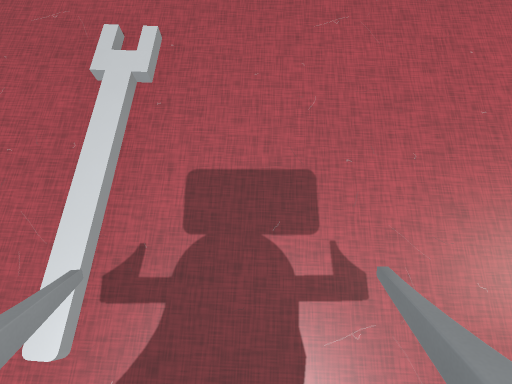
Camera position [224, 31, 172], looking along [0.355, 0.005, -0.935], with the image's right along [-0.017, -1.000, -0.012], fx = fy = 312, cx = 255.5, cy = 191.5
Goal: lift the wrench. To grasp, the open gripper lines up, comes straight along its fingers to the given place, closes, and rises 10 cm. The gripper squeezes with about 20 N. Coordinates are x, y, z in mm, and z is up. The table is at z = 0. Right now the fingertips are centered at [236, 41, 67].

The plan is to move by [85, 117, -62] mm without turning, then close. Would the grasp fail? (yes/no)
no

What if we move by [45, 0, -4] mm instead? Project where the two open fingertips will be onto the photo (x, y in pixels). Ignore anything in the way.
[108, 157] and [355, 153]

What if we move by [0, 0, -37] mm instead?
[126, 283] and [347, 280]
